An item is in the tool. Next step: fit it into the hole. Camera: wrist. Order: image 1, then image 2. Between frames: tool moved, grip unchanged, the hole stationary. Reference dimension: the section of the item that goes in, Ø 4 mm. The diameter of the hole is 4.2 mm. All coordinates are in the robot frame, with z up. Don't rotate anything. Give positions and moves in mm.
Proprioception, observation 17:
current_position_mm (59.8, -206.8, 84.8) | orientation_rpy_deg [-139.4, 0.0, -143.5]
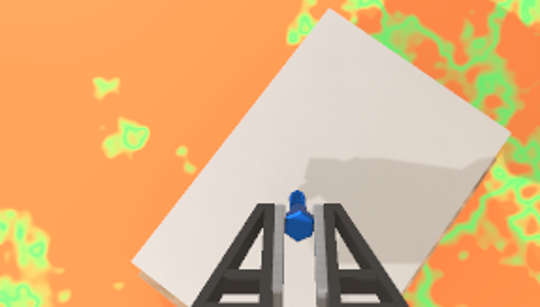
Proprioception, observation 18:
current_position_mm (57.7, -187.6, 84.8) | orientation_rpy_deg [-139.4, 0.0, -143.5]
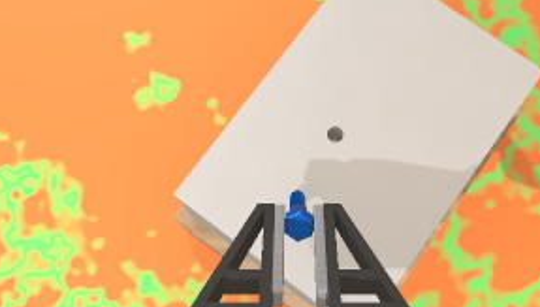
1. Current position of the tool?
(57.7, -187.6, 84.8)
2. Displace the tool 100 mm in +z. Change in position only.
(0.0, 0.0, 100.0)
